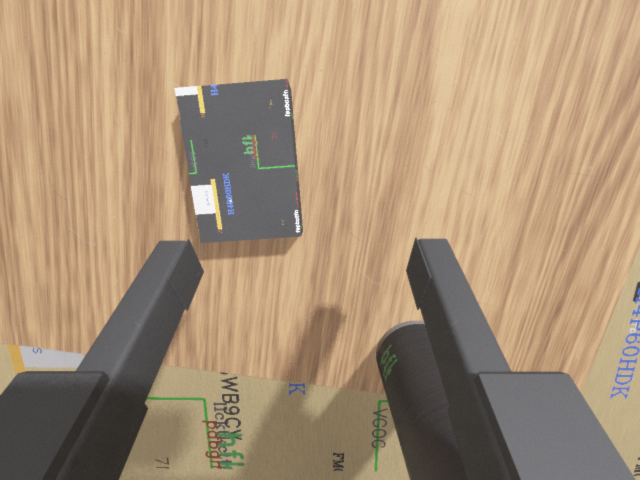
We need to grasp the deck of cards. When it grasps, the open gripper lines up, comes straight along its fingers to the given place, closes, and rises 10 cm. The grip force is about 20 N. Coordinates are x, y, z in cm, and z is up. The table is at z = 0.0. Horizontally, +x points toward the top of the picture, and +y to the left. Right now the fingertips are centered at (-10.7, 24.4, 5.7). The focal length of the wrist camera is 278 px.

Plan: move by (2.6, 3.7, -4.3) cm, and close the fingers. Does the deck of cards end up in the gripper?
Yes.

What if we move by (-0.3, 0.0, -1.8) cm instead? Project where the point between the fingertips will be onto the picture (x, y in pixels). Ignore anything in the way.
(305, 250)

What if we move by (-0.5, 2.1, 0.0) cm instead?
(256, 265)

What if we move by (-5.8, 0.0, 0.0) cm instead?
(304, 369)

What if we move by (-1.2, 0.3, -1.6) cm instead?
(300, 270)
